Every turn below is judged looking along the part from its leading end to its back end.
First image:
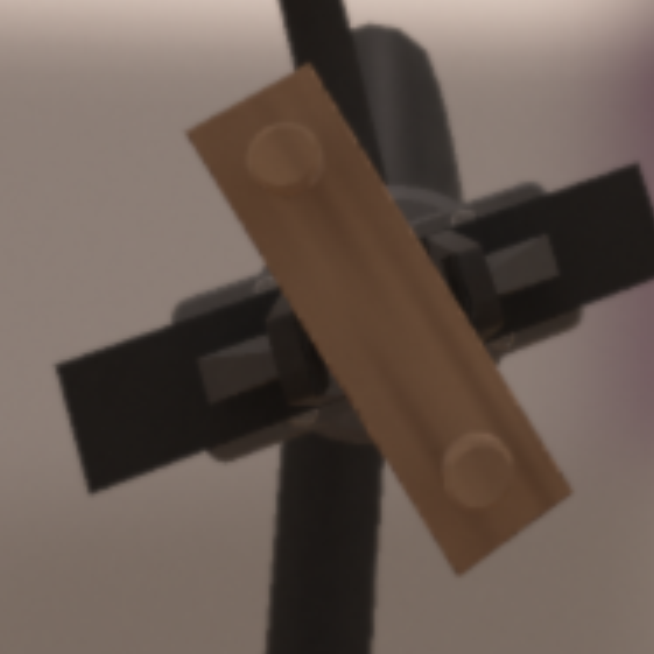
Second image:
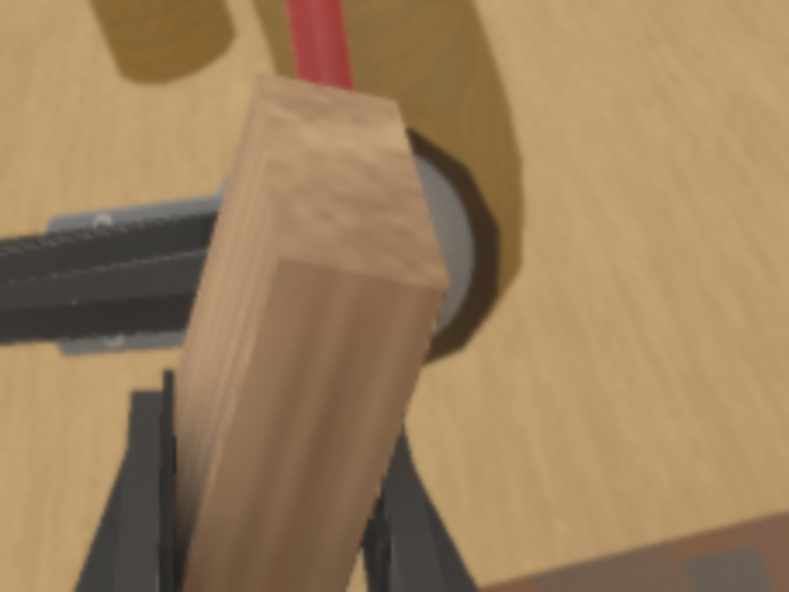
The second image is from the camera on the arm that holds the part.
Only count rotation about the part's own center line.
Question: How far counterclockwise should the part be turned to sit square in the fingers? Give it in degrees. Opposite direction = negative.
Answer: -14

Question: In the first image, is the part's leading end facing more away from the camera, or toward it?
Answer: Toward

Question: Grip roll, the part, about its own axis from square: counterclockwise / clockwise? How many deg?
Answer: 14 degrees counterclockwise
